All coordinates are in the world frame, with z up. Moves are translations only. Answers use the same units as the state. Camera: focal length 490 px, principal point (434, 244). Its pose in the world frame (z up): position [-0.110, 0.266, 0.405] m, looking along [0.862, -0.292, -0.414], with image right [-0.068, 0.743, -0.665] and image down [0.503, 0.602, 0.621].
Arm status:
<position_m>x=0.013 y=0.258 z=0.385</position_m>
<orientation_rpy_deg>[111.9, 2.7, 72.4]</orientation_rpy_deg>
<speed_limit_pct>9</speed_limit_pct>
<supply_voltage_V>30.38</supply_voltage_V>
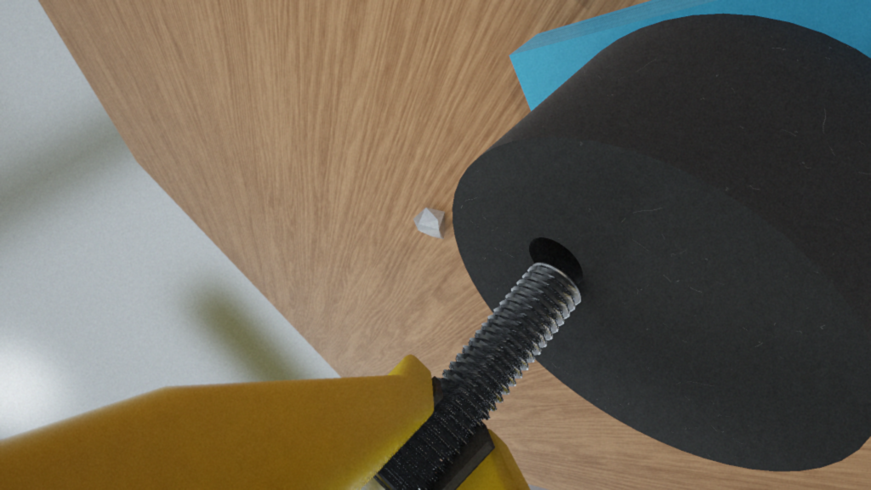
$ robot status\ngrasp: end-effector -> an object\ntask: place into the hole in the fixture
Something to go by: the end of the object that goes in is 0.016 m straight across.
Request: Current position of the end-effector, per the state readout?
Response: x=0.013 y=0.258 z=0.385
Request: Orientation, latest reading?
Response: [111.9, 2.7, 72.4]
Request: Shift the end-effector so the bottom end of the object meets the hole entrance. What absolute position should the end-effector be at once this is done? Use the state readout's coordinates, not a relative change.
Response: x=0.010 y=0.254 z=0.382
